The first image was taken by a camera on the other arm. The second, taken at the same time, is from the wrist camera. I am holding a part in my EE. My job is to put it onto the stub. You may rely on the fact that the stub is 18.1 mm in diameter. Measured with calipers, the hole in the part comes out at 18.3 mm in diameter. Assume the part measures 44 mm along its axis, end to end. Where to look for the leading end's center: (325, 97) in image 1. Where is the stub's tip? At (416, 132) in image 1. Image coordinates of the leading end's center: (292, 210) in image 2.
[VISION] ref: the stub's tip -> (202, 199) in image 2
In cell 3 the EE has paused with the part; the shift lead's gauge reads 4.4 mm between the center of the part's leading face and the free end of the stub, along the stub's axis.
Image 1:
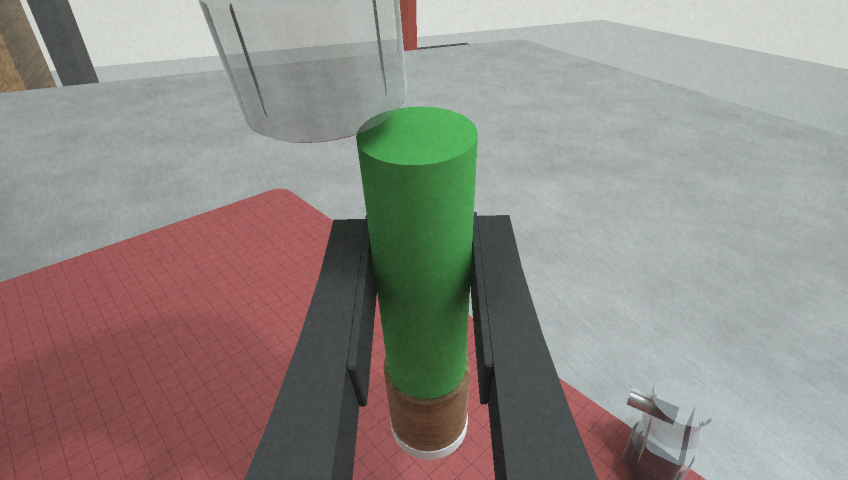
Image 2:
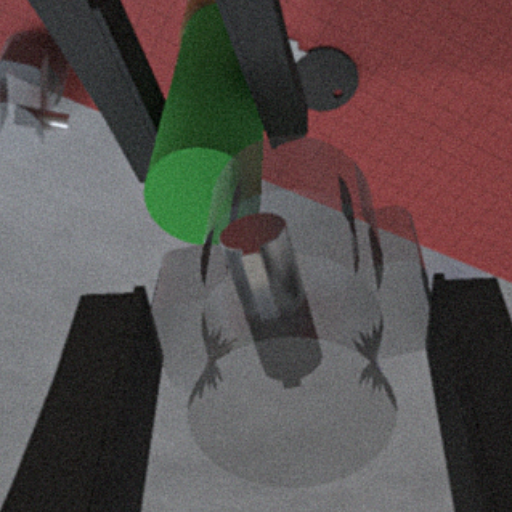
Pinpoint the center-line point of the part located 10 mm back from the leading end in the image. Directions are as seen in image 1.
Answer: (310, 29)
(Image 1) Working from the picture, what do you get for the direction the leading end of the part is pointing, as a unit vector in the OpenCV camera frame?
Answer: [0.05, 0.70, 0.72]
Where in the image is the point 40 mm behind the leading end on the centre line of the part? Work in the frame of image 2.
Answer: (292, 390)
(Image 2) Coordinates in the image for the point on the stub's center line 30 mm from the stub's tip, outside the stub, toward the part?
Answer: (182, 332)
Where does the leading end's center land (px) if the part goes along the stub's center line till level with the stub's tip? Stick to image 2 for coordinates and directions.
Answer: (292, 193)
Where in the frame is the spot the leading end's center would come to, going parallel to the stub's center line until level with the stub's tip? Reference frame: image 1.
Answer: (330, 124)
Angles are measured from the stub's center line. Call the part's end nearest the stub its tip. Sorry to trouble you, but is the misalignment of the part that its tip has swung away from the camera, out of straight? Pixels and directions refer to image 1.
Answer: Yes
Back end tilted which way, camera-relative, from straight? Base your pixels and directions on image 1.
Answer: Toward the camera.
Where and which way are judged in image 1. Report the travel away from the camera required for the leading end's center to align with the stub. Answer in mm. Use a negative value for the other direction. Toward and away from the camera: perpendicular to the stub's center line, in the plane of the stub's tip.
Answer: -5.3
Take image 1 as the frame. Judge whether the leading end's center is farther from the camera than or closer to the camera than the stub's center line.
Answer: farther
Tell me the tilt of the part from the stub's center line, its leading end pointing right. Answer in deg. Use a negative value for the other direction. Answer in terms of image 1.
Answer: 2
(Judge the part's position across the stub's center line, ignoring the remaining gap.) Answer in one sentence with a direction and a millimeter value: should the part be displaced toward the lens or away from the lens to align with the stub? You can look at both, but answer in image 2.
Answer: It should be displaced 2.4 mm away from the lens.
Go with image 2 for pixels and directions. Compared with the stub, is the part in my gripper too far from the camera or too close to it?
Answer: It's too close to the camera.
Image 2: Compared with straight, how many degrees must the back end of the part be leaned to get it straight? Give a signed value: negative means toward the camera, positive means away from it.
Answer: +5°
